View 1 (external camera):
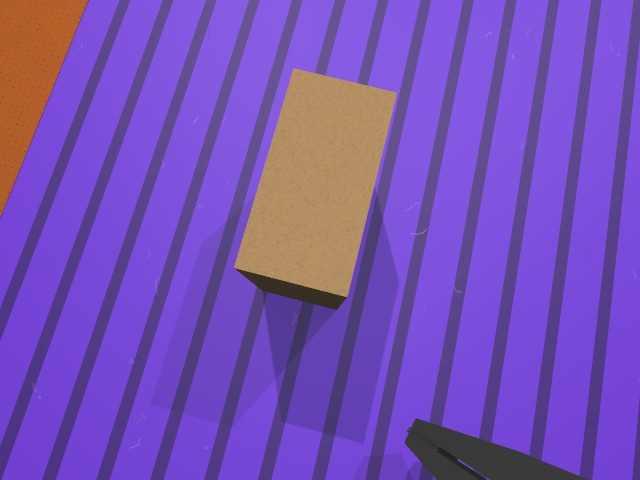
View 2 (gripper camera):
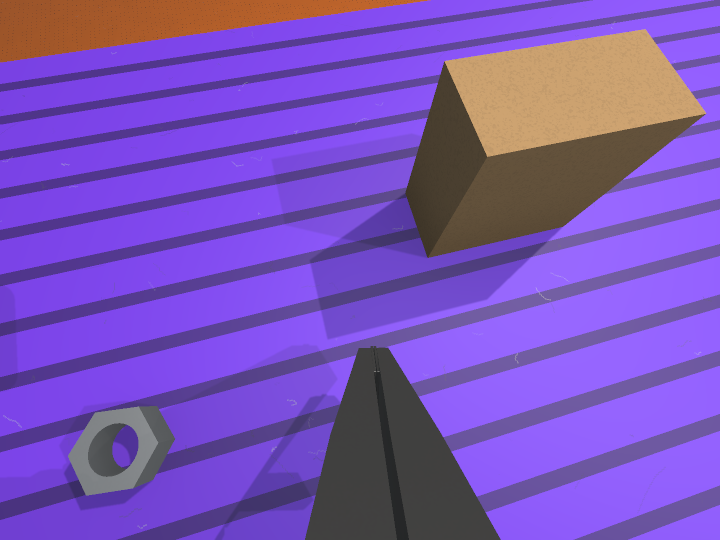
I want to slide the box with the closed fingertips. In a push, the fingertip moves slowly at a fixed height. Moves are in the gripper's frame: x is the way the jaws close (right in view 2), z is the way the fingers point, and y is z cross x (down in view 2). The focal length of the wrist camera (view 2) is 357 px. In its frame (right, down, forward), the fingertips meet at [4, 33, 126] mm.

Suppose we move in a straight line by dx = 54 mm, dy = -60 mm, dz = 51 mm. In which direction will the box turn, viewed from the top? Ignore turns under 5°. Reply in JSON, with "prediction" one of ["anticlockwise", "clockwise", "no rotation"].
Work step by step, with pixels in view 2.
The push goes from [372, 364] to [494, 177].
In view 2, it goes mostly up.
The center of mass is at [517, 163]. Projected to the push's height, it's at [503, 182].
The push's line passes left of the center of mass.
Pushing up, left of the center of mass, turns it clockwise.
Answer: {"prediction": "clockwise"}

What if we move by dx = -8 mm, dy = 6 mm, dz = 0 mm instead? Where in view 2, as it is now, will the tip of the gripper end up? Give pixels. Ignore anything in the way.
[350, 379]
